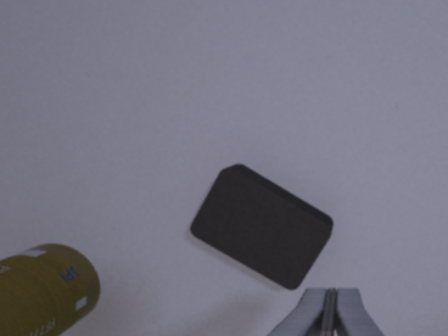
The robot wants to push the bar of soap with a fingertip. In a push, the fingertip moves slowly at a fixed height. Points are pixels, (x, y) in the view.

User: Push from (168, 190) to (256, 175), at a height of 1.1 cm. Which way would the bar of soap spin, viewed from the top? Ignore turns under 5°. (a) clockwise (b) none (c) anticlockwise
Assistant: a
